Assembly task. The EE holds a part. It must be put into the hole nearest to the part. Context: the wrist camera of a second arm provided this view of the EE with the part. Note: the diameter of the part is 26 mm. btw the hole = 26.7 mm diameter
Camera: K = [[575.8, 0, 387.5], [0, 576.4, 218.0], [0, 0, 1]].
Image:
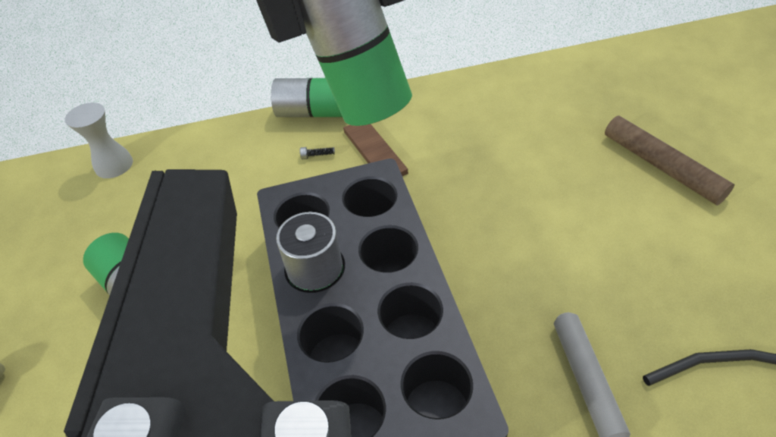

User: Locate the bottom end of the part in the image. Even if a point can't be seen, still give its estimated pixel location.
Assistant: [378, 107]

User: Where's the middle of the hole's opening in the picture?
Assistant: [388, 248]

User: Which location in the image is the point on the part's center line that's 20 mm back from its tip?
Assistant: [357, 55]

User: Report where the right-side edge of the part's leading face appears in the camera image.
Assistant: [412, 94]

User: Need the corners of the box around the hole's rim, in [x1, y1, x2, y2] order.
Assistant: [360, 226, 416, 271]

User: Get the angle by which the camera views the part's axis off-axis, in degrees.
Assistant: 68°

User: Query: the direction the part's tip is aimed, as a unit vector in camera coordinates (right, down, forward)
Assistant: [0.34, 0.77, 0.54]

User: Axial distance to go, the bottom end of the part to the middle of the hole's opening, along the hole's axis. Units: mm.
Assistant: 86 mm

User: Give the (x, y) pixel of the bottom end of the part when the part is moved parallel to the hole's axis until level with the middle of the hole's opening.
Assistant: [391, 253]

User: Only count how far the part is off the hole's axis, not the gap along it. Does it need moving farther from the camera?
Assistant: Yes.

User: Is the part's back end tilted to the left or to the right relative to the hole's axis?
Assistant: Left

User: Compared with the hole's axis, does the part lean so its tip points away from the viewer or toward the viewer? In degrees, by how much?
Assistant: Toward, 15°
